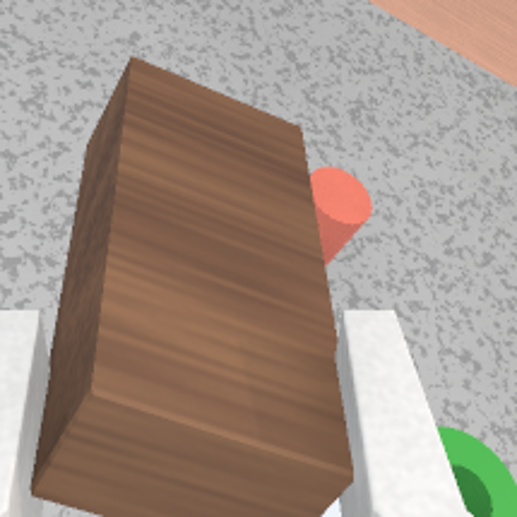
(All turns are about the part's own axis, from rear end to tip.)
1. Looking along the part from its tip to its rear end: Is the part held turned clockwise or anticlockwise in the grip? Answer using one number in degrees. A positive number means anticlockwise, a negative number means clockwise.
25.9
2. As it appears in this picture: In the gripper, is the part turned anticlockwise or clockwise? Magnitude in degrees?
25.9° clockwise
